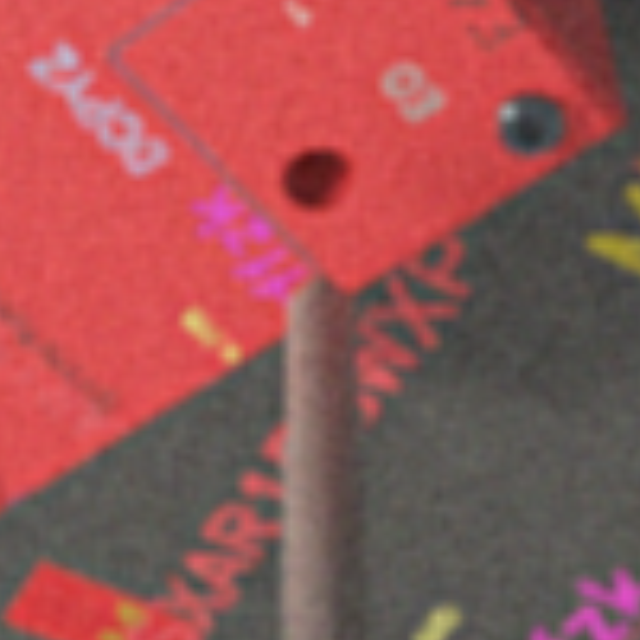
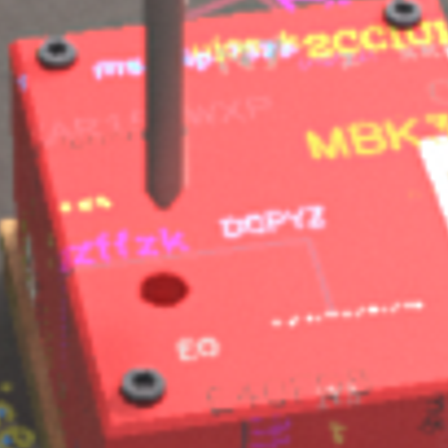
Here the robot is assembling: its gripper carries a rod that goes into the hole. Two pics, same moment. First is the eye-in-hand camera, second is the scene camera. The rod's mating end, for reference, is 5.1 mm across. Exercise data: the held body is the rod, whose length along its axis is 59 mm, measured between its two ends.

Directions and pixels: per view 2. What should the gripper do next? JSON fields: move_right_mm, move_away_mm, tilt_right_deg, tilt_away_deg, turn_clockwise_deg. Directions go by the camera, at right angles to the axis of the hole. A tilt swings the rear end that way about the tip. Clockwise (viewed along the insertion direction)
{"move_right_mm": 0.0, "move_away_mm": 0.0, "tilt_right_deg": 0, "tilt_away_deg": 0, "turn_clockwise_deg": 0}
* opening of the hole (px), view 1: [319, 181]
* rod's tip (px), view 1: [322, 285]
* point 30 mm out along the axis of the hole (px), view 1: [323, 433]
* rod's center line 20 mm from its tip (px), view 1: [324, 468]
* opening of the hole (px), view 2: [163, 289]
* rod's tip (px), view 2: [163, 205]
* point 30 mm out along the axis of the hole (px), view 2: [164, 97]
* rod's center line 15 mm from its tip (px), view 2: [164, 107]
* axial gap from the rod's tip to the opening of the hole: 13 mm
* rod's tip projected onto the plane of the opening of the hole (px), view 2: [162, 289]
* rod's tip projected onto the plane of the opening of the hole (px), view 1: [320, 181]
